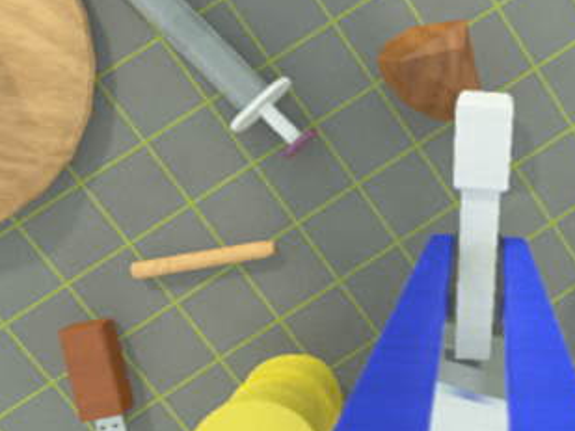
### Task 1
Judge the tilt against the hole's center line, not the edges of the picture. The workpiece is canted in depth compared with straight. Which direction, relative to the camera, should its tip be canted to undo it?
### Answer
Toward the camera

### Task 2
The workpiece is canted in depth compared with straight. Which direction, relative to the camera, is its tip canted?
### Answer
Away from the camera

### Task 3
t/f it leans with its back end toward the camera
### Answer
true

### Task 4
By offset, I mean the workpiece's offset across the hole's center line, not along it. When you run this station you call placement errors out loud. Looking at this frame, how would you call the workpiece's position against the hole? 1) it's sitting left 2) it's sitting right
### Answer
2

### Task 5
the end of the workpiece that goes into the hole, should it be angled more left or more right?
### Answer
left
